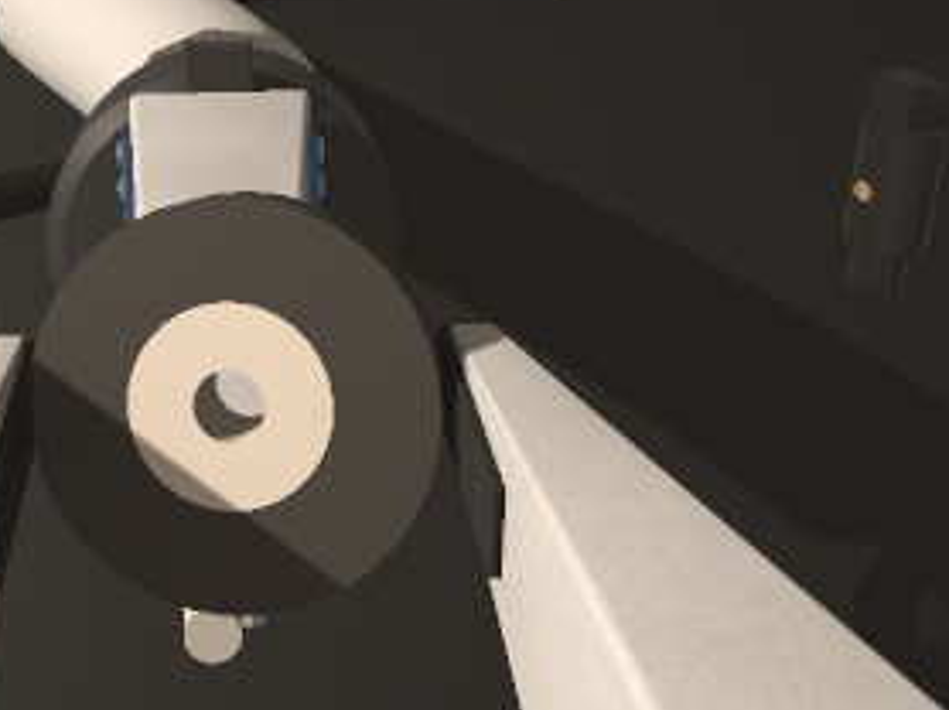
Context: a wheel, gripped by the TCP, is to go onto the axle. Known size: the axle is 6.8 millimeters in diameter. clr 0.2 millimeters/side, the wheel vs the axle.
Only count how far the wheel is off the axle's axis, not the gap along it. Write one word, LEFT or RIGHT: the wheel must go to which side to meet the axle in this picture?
LEFT
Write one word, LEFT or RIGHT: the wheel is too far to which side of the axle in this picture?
RIGHT
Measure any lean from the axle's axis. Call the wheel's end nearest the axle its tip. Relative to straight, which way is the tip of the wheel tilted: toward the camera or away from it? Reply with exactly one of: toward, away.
away
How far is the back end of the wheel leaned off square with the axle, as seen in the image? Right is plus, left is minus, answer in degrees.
-10°
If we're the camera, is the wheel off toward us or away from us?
toward us
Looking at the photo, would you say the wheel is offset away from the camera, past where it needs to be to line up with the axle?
No
